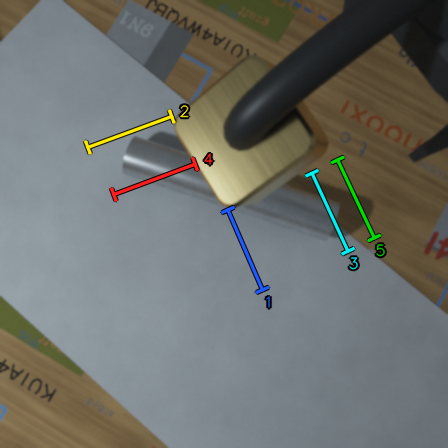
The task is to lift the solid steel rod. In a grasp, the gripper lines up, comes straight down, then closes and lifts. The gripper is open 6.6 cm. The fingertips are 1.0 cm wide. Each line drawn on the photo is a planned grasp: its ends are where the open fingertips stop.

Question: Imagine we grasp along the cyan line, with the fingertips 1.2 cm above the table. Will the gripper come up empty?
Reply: Yes
